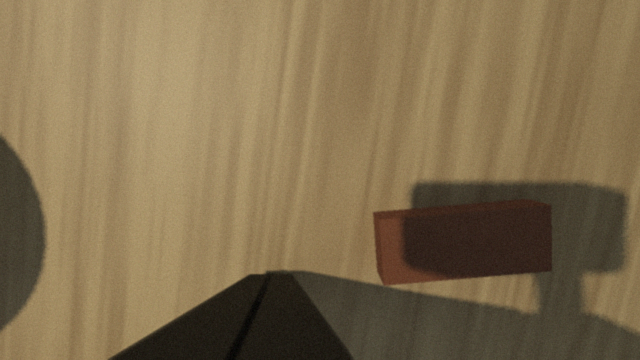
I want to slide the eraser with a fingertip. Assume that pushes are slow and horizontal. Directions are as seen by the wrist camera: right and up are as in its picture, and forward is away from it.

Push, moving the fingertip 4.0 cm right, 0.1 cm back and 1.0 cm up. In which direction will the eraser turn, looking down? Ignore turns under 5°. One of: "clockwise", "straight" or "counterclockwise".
straight
